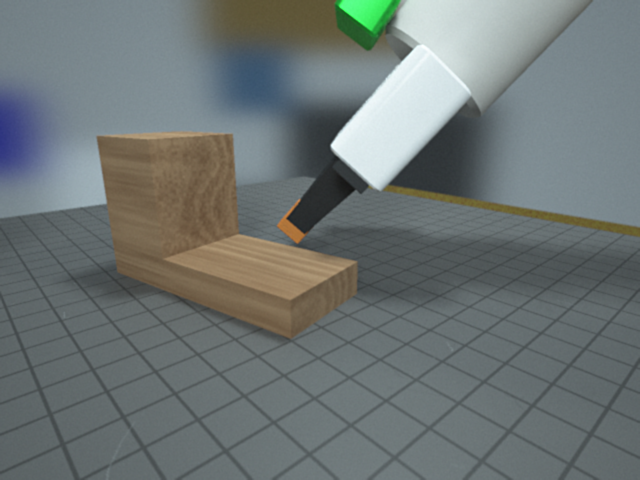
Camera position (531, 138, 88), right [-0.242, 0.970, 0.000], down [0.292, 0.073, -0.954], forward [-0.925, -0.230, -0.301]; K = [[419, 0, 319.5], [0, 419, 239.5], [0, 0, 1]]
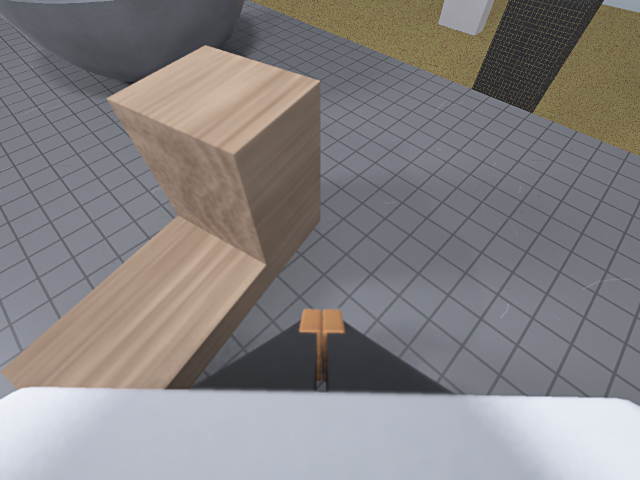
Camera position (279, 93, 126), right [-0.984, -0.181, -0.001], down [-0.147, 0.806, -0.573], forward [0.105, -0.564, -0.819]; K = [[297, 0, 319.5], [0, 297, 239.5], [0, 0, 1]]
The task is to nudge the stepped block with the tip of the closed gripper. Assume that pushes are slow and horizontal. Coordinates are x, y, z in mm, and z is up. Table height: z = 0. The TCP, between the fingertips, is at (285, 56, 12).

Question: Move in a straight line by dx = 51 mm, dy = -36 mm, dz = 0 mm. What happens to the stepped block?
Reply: It slides along with almost no turn.

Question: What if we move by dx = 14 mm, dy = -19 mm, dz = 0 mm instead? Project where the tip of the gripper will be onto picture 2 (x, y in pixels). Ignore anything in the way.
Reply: (297, 281)
